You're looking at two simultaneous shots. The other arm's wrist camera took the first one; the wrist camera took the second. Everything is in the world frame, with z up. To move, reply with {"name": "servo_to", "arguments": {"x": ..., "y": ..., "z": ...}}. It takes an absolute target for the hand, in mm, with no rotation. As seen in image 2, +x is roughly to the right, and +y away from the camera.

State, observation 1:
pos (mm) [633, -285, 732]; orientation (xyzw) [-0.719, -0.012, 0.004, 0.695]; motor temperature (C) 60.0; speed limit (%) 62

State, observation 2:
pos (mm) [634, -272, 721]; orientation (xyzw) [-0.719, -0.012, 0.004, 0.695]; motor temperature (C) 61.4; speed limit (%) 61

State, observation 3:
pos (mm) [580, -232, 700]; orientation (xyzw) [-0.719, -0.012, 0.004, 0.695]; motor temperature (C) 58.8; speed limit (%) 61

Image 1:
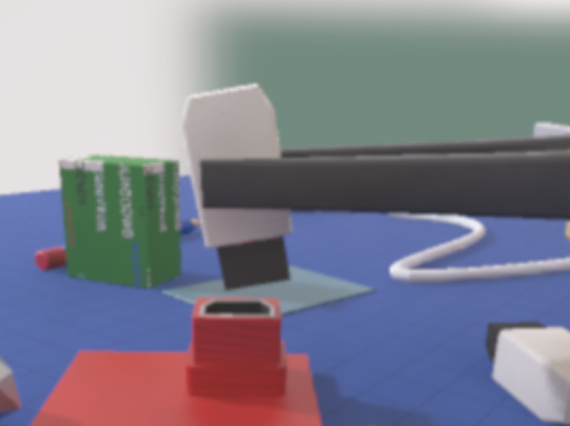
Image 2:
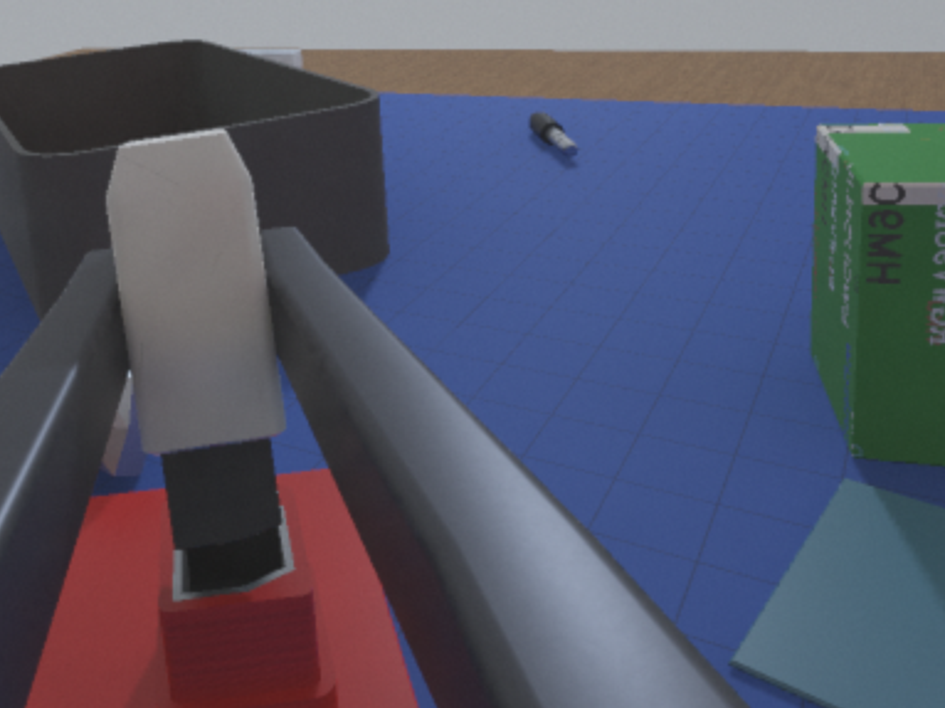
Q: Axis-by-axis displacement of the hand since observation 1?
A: [-53, 53, -32]

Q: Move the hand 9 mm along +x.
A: {"name": "servo_to", "arguments": {"x": 589, "y": -232, "z": 700}}
